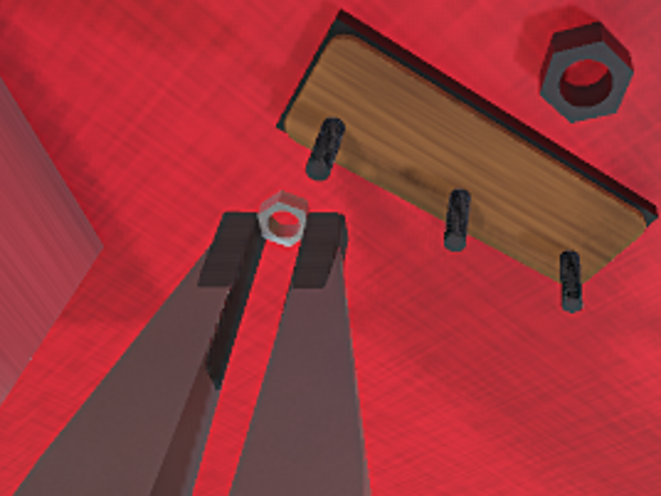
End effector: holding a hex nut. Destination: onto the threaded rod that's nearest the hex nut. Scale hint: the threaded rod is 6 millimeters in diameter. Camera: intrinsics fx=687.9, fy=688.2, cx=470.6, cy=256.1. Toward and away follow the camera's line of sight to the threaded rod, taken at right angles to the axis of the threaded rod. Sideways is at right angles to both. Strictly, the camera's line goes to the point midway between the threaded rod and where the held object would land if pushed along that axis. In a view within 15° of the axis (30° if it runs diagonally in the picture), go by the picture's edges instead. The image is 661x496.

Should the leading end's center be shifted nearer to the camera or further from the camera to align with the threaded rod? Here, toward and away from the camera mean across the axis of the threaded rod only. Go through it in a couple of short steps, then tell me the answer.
Leading end at (287, 211), threaded rod at (317, 172)
Gap along the axis ≈ 17.6 mm
Pushed straight on, it lands at (306, 162)
Its miss has a component of 5.2 px nearer to the camera
Scale that way ≈ 3.3 px/mm
Offset = 5.2 / 3.3 = 1.6 mm
Final answer: further
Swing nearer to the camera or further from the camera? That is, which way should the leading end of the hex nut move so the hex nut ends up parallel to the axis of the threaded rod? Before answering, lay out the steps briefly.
If it were straight, the hex nut would be seen about 44° from end-on
It's seen about 33° from end-on
Its rear end leans 44 - 33 = 11° nearer to the camera, so its leading end points further from the camera
Final answer: nearer
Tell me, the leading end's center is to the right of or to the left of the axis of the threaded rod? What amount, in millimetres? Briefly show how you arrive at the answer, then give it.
Leading end at (287, 211), threaded rod at (317, 172)
Gap along the axis ≈ 17.6 mm
Pushed straight on, it lands at (306, 162)
Its miss has a component of 13.5 px to the left
Scale that way ≈ 4.44 px/mm
Offset = 13.5 / 4.44 = 3.0 mm
Final answer: 3.0 mm left
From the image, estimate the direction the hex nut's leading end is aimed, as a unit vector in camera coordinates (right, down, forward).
[-0.08, -0.58, 0.81]
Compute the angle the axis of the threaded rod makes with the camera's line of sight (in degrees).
40
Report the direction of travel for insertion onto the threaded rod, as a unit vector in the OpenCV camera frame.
[0.06, -0.69, 0.72]
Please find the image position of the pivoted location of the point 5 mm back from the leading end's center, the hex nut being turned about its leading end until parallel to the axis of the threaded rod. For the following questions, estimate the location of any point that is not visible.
(281, 227)
